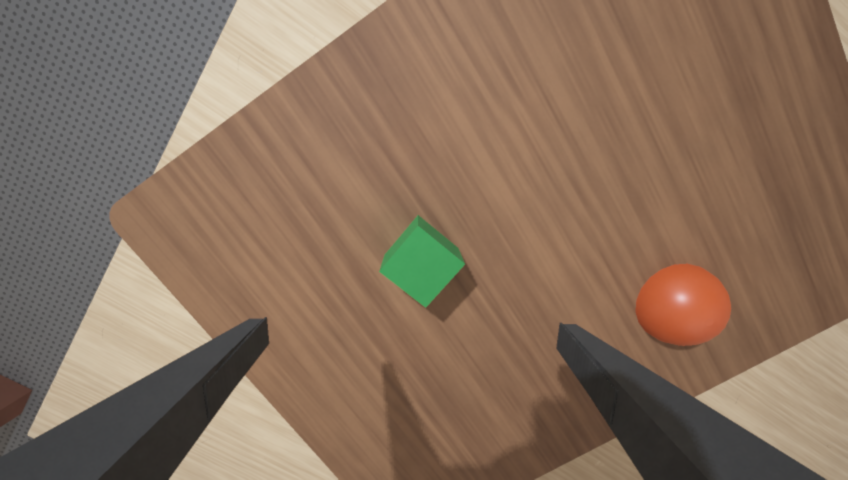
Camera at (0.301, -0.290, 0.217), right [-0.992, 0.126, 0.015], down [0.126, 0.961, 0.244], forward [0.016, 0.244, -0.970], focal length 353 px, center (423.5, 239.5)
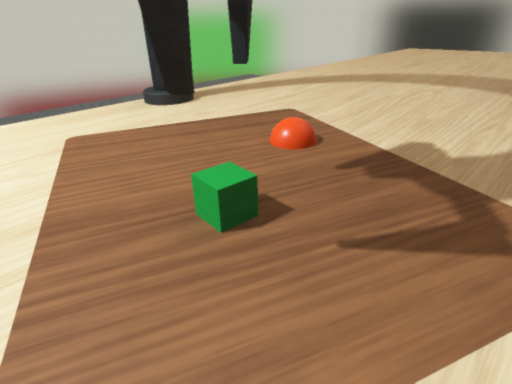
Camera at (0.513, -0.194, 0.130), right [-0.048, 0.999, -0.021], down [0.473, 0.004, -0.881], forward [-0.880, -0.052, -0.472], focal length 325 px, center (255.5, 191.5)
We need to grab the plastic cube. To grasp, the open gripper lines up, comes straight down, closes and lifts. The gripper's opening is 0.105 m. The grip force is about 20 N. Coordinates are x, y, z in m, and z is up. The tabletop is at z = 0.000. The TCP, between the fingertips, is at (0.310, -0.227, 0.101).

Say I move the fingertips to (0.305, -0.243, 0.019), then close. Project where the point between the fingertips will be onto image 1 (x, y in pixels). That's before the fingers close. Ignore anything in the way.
(422, 235)

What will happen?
It slips out as the fingers close.

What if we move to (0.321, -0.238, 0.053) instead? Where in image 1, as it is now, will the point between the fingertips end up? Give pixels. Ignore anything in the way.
(390, 265)

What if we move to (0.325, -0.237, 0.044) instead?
(384, 263)
